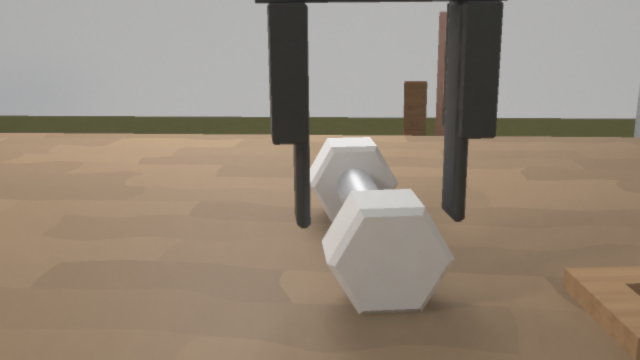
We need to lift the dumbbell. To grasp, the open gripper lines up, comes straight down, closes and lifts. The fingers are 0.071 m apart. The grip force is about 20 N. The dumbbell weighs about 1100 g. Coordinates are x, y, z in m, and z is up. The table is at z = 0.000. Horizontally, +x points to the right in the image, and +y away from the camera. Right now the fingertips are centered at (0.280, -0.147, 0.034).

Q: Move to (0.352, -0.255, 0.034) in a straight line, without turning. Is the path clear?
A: No
